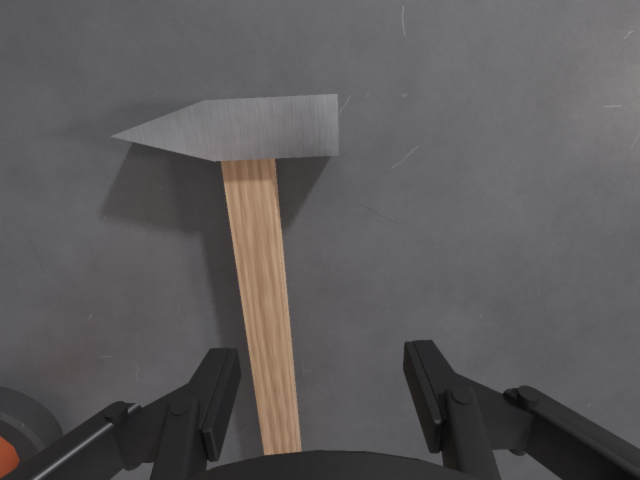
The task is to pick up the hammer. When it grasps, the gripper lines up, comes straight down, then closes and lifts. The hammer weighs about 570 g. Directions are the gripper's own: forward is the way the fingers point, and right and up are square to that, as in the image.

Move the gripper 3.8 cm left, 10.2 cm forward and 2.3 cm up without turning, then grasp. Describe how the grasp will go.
It's held firmly, and lifts cleanly.
